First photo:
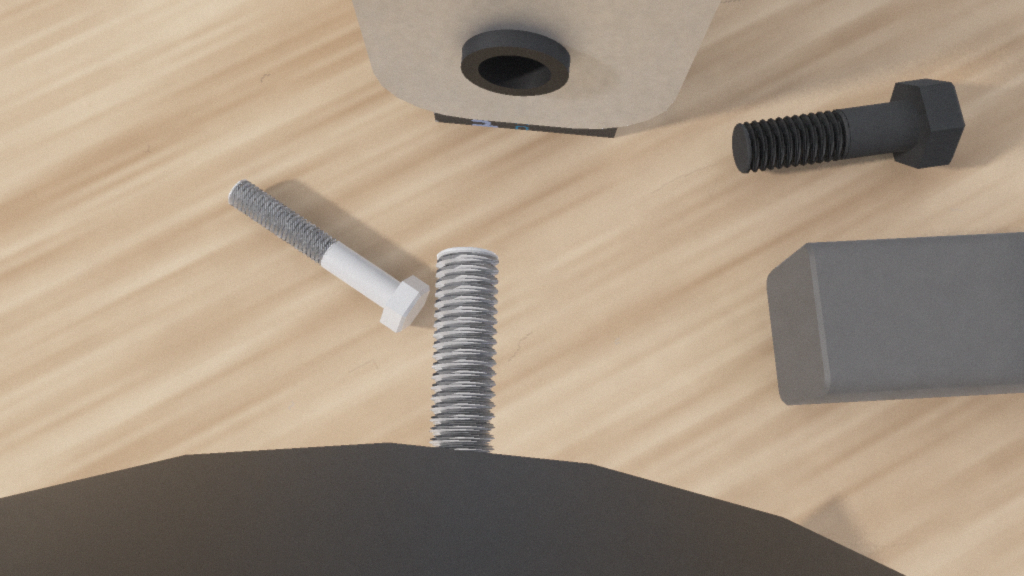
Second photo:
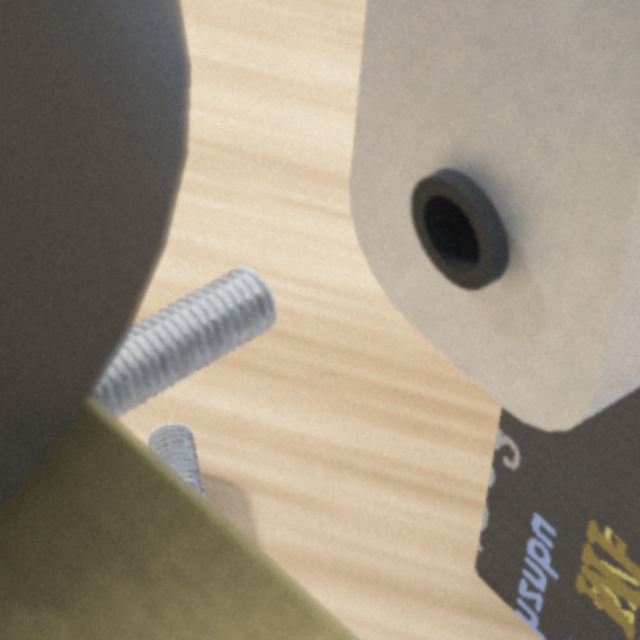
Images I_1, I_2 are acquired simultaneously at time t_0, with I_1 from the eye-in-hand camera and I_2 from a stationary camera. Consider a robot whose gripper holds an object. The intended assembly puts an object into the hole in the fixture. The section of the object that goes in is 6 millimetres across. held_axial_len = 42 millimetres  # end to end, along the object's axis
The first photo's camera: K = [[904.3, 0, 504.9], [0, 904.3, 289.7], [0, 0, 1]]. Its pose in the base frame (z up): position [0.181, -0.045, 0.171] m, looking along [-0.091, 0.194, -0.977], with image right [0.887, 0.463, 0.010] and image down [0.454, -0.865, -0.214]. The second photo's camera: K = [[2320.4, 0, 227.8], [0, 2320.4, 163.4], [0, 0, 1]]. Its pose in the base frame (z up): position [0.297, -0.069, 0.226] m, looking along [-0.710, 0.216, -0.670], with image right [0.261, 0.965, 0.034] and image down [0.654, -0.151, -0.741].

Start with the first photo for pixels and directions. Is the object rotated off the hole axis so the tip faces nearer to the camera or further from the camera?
Further
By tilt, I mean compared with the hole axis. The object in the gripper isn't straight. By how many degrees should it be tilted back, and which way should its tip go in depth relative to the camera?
3°, tip toward the camera
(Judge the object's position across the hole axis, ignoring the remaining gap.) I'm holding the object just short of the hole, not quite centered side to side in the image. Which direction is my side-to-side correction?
Rightward.
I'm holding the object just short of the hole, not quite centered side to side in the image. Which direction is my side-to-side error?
Leftward.
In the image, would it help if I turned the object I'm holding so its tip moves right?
Yes
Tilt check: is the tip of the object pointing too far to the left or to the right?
left
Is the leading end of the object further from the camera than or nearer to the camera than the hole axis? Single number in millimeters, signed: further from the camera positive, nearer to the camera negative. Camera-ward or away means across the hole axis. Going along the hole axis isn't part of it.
-1.4
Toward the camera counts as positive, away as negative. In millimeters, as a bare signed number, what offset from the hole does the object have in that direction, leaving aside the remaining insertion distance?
1.4
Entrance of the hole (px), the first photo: (514, 72)
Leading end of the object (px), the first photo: (467, 255)
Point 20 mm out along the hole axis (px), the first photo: (495, 266)
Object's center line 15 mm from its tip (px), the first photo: (462, 416)
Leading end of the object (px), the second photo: (255, 297)
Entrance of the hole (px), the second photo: (451, 234)
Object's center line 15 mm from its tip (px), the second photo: (115, 377)
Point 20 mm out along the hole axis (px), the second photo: (269, 331)
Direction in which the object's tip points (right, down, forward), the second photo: [0.75, -0.39, 0.54]
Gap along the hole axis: 19.6 mm
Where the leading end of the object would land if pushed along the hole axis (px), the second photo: (433, 203)
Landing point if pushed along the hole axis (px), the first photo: (488, 63)
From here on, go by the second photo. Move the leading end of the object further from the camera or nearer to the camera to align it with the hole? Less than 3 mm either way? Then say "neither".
neither
